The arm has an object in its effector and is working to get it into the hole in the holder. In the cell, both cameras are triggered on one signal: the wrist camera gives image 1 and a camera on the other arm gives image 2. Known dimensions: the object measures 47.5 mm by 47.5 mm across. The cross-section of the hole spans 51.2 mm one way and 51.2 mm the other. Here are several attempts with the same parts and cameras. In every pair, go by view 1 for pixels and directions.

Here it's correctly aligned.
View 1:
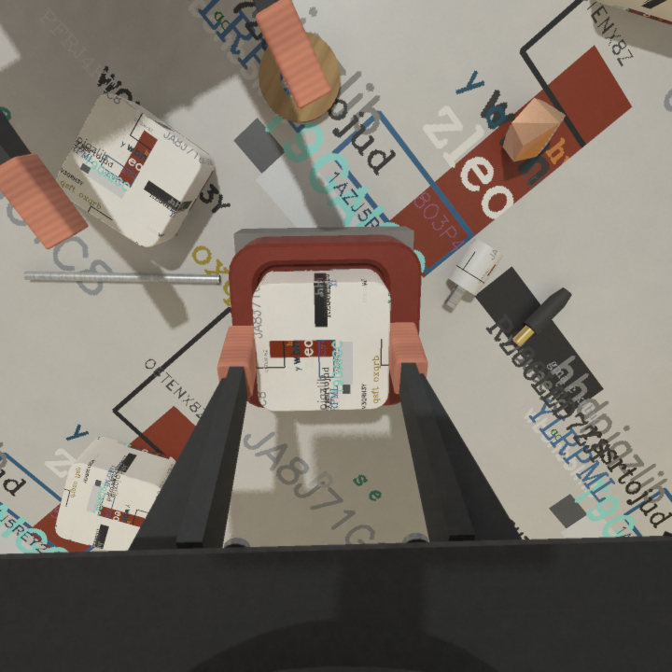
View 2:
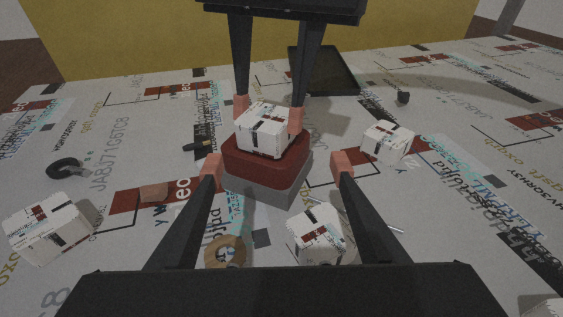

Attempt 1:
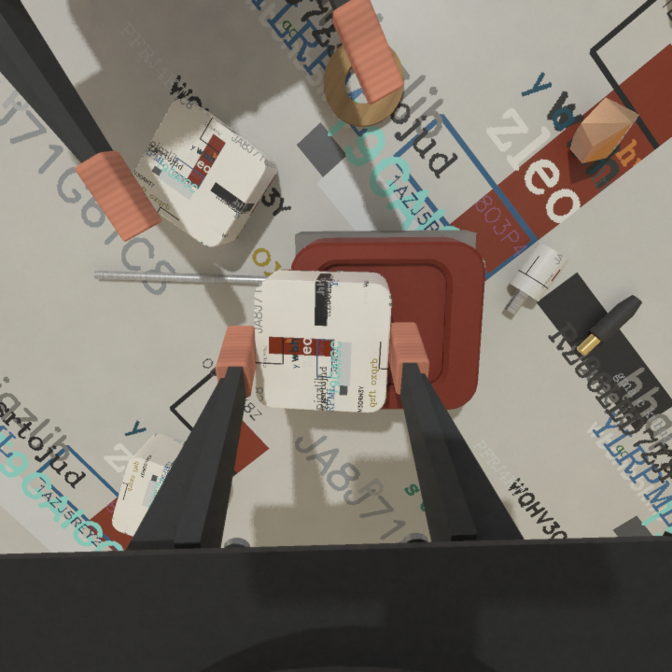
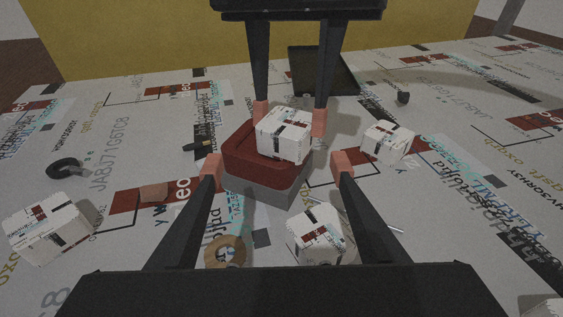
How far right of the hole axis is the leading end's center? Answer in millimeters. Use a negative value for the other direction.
-22

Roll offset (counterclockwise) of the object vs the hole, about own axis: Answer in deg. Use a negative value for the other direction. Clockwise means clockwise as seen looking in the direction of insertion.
-2

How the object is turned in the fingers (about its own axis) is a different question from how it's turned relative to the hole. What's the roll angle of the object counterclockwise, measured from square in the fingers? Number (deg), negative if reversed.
-2

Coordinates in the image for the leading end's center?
[326, 328]

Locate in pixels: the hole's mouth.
[381, 327]

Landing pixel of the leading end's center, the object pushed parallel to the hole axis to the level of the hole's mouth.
[326, 328]

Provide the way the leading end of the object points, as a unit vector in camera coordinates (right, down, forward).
[0.06, -0.26, 0.96]

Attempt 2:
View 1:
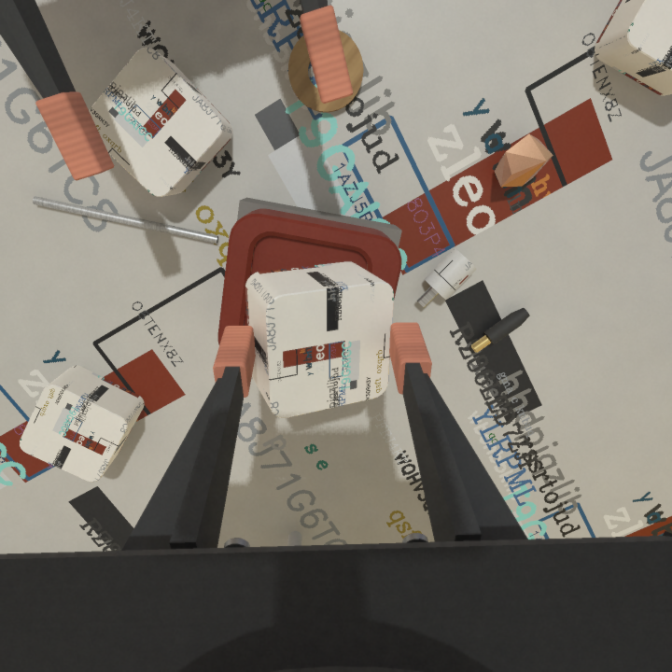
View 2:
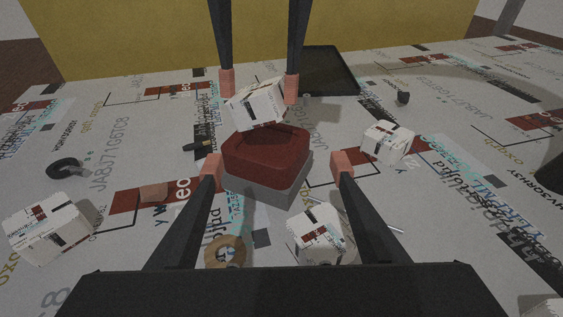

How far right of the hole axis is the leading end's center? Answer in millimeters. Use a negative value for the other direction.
1

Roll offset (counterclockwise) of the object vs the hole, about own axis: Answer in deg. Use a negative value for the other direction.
11

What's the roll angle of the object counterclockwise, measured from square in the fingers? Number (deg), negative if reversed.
-1

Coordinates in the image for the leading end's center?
[305, 323]

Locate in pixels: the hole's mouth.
[304, 300]

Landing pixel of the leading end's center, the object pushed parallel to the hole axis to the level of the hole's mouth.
[307, 306]

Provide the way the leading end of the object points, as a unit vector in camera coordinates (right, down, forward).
[-0.39, -0.39, 0.84]
